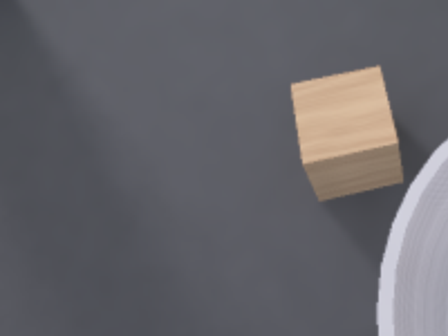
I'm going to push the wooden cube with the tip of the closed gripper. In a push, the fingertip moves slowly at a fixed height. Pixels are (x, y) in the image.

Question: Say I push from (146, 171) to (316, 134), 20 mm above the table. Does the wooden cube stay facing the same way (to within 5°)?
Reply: Yes

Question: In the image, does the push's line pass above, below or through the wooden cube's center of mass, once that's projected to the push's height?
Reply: Through it

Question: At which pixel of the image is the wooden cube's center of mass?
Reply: (349, 134)

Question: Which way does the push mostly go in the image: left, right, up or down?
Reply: right
